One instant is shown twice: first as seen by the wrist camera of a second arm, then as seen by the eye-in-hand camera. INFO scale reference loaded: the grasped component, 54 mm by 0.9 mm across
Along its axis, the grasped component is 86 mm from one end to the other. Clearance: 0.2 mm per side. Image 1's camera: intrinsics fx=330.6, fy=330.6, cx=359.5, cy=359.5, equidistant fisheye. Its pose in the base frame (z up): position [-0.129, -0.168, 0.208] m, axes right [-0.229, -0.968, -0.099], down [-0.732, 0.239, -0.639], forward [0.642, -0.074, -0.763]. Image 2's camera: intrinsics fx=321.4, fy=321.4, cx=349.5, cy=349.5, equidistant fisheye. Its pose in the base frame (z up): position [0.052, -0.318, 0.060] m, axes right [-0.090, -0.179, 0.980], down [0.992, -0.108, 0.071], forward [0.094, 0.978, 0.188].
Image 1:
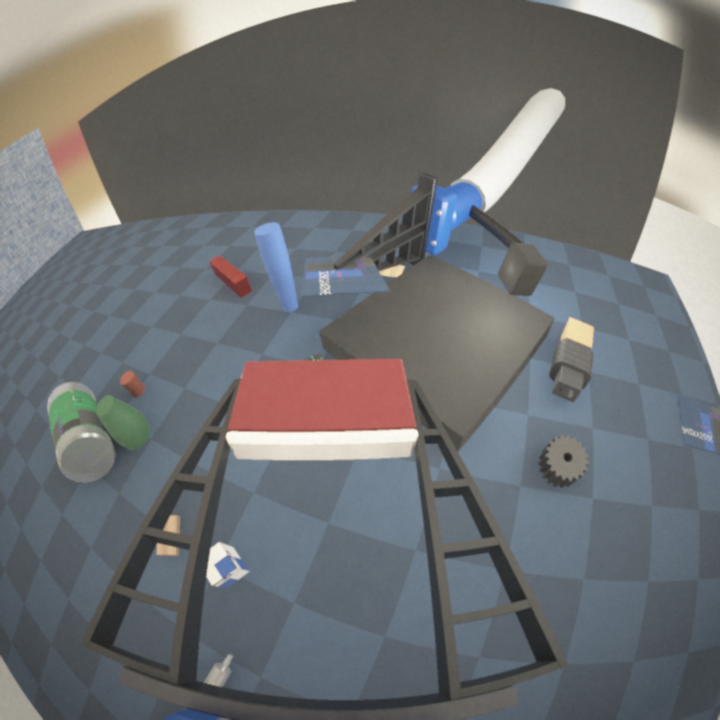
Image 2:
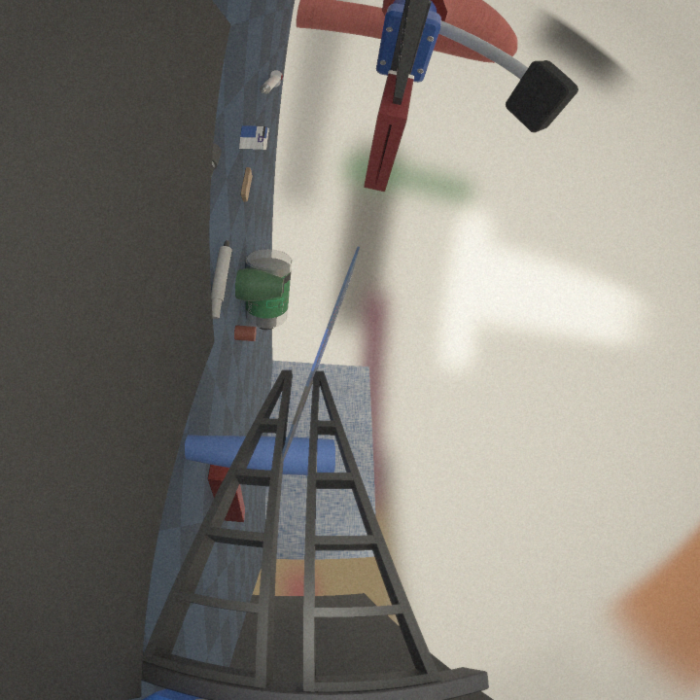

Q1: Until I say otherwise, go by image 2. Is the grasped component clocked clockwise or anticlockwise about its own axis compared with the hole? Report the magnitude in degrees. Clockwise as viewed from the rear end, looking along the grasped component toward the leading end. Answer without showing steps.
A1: clockwise, 1°
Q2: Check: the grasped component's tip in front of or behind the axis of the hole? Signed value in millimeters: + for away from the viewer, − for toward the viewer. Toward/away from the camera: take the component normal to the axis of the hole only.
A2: -11.4
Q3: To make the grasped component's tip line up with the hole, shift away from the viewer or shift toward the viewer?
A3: away
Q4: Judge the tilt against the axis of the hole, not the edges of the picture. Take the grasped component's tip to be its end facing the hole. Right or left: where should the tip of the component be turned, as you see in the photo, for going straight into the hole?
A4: left
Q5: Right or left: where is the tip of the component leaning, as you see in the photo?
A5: right
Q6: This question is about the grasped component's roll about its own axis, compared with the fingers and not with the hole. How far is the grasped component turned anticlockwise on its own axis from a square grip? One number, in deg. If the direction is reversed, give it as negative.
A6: 1
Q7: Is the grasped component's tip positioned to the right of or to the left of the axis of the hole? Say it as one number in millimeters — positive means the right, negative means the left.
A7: -2.8
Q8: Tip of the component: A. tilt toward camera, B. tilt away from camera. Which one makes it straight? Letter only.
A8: B
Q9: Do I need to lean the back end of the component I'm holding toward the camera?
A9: Yes.
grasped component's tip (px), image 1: (346, 293)
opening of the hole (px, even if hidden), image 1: (323, 372)
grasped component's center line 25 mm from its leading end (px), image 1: (343, 279)
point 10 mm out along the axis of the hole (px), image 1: (324, 356)
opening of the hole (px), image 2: (382, 157)
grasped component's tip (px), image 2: (353, 266)
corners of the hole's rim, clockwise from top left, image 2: (388, 125), (391, 126), (376, 183), (374, 183)
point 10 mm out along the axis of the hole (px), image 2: (379, 171)
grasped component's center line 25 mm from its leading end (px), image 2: (332, 321)
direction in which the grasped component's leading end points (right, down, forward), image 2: [0.34, -0.94, 0.03]
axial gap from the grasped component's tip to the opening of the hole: 71.3 mm
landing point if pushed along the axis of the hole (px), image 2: (379, 143)
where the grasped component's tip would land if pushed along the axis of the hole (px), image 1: (349, 376)
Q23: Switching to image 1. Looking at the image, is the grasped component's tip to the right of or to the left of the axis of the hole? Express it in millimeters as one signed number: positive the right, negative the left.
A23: 11.4
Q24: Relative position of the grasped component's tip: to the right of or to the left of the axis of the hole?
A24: right
